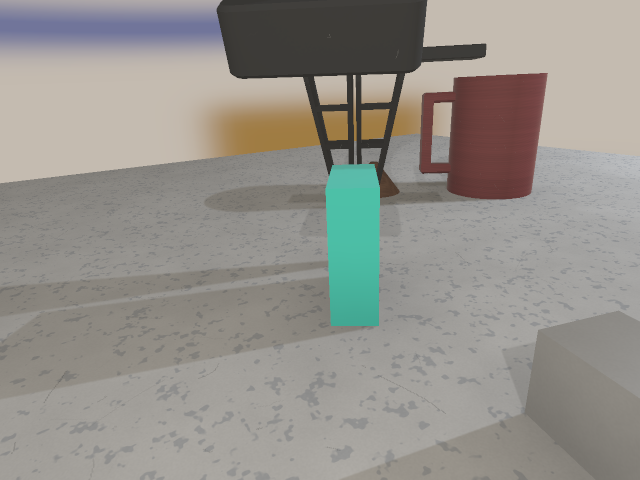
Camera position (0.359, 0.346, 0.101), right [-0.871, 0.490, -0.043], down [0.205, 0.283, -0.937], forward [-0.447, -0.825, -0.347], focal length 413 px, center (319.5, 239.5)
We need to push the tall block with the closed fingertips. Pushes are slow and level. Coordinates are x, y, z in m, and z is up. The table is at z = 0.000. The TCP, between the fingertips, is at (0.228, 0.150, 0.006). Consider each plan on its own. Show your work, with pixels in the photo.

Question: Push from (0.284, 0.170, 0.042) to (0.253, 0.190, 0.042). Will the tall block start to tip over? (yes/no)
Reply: Center of mass: (353, 239)
Path: (282, 218) to (358, 217)
The push is 0.042 m up, and the edge of the base is 0.011 m past the center of mass.
Tipping takes table friction over about 0.3, and most tables have more.
Answer: yes

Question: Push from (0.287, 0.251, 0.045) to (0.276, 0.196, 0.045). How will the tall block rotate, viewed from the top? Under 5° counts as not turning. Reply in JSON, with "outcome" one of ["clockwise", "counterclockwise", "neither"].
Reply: Center of mass: (353, 239)
Path: (378, 275) to (323, 224)
Looking along the push, its line passes 0.018 m left of the center of mass.
Pushing on the left turns it clockwise.
Answer: {"outcome": "clockwise"}
